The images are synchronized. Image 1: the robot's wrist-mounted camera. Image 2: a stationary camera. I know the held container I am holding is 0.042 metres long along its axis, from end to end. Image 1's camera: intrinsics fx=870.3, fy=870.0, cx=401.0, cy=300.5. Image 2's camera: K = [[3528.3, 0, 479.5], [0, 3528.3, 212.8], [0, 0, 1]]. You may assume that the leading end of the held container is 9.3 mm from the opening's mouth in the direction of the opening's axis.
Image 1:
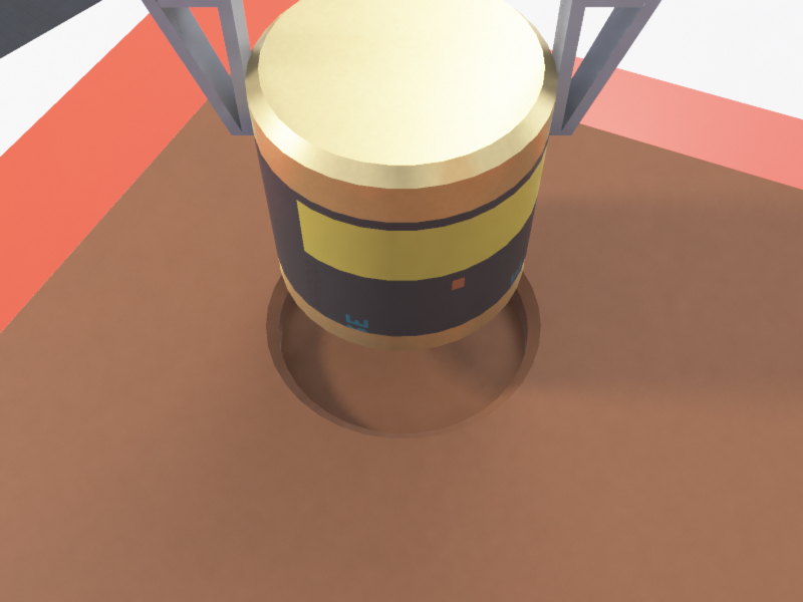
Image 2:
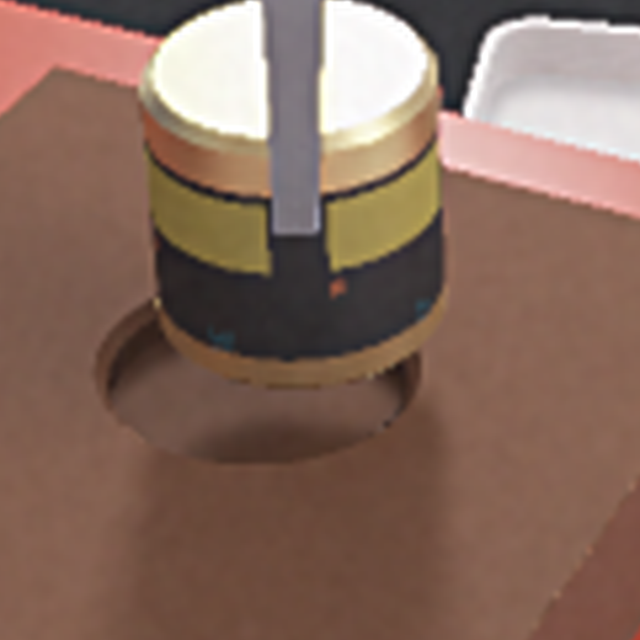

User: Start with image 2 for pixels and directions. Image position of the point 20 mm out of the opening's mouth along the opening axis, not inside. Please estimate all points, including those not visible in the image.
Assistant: [255, 253]
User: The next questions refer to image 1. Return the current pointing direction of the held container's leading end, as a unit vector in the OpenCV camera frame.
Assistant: [0.00, 0.56, 0.83]
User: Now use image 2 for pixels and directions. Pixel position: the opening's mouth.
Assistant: [258, 366]
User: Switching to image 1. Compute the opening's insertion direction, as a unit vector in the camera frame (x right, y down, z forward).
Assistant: [0.00, 0.59, 0.81]
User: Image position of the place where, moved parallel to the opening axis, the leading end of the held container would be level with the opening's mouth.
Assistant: [401, 285]
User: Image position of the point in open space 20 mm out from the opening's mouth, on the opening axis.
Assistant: [403, 242]
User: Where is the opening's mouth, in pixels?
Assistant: [403, 316]
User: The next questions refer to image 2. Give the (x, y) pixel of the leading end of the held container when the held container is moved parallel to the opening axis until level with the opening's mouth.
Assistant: [304, 365]
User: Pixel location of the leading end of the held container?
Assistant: [303, 313]
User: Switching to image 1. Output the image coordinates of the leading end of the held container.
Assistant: [401, 252]
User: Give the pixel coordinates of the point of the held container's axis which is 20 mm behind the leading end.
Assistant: [401, 173]
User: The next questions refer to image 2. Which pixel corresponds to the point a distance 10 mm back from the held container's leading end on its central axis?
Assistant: [300, 257]
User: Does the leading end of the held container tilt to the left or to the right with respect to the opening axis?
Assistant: right
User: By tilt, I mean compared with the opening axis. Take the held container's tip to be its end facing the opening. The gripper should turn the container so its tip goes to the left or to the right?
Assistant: So the tip goes to the left.
